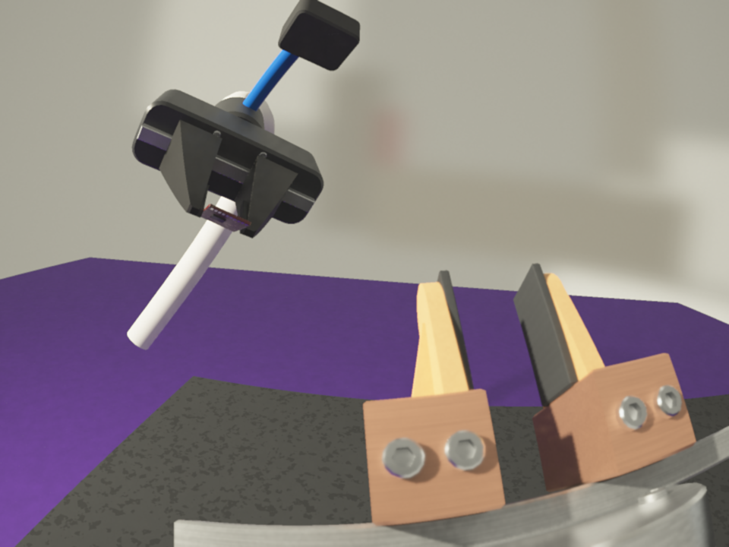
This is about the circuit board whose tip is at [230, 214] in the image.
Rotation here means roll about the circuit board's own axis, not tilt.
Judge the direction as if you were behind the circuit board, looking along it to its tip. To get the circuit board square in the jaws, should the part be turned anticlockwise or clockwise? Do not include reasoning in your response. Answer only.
clockwise

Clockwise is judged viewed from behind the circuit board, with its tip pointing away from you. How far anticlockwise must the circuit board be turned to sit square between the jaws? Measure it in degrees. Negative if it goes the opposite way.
-2.8
